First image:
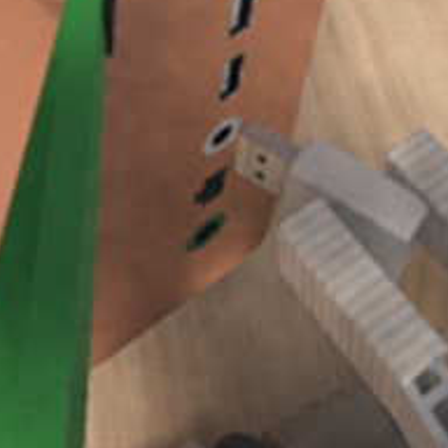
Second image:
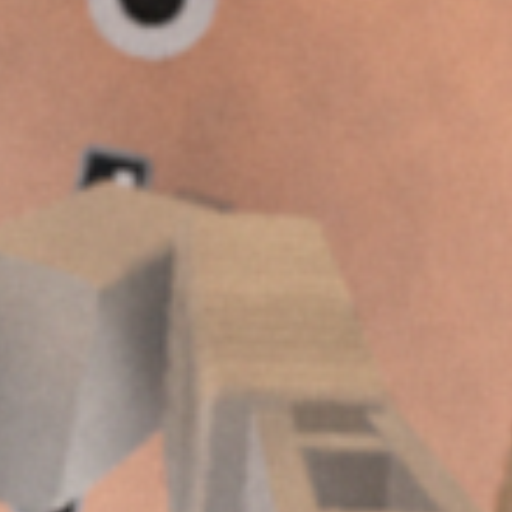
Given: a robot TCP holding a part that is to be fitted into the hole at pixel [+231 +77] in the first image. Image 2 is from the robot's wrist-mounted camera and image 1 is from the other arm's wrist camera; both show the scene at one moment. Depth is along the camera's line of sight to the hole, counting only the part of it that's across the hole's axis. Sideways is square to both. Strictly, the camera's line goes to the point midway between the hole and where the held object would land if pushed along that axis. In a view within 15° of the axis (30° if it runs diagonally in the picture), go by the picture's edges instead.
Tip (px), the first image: x=242, y=144
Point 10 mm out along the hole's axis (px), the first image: x=264, y=110
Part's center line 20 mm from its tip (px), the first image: x=333, y=198
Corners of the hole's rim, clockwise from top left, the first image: x=224, y=63, x=244, y=51, x=237, y=90, x=218, y=102
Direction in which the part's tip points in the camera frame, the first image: [-0.82, -0.42, 0.40]
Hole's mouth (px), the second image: x=103, y=228
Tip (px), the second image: x=193, y=267
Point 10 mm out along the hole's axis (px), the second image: x=92, y=252
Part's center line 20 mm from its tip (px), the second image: x=101, y=323
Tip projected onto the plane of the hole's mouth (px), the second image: x=200, y=235
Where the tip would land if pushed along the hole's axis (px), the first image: x=199, y=100
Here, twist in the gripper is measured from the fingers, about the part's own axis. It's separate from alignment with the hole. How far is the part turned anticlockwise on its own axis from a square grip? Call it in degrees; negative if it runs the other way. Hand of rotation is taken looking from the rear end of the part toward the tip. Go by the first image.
-9
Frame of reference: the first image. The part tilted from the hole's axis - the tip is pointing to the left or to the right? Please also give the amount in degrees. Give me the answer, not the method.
15 degrees left
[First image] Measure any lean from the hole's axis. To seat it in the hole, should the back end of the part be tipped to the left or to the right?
left
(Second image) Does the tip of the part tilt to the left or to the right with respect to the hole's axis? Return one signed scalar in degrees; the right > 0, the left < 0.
16
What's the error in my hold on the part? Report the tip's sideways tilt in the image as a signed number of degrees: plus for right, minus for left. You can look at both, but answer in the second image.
16°
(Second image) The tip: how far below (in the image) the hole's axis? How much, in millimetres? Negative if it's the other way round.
1
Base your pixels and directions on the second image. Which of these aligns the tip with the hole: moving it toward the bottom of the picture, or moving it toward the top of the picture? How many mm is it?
1 mm up
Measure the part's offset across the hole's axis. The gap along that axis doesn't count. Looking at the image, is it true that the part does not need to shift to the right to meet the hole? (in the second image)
Yes
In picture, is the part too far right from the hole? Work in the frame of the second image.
Yes
